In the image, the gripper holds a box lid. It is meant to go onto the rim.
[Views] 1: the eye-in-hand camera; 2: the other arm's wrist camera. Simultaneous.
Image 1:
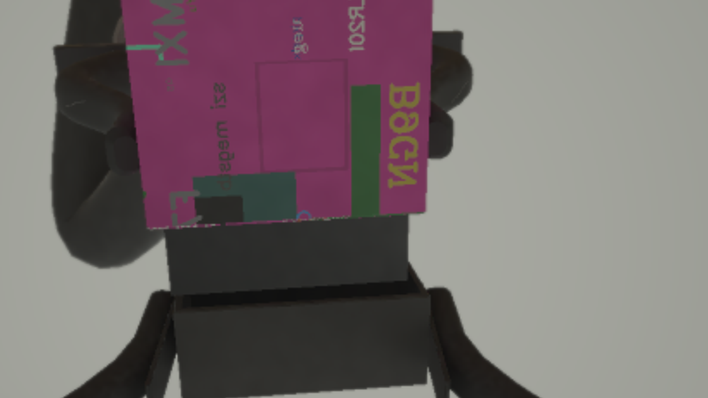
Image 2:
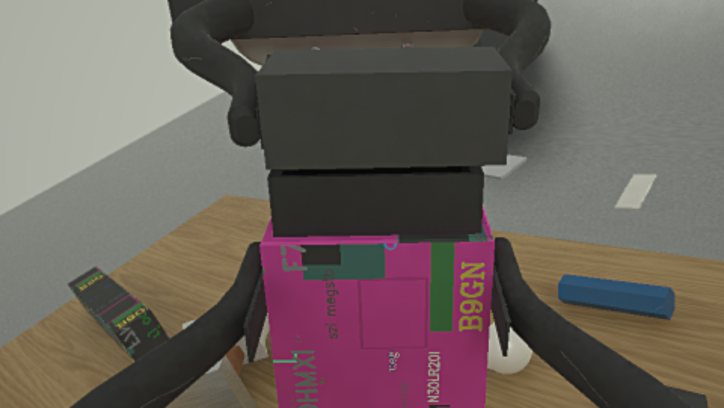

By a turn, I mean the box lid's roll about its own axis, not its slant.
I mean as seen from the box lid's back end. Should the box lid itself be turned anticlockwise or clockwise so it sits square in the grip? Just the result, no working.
anticlockwise
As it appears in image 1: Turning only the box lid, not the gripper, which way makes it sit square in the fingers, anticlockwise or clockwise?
clockwise
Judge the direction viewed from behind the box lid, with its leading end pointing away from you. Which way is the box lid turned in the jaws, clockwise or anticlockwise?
clockwise
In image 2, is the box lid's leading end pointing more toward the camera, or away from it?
away
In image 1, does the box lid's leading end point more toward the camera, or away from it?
toward
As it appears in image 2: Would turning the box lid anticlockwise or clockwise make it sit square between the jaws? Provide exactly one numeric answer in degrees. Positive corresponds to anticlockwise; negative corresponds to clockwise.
6
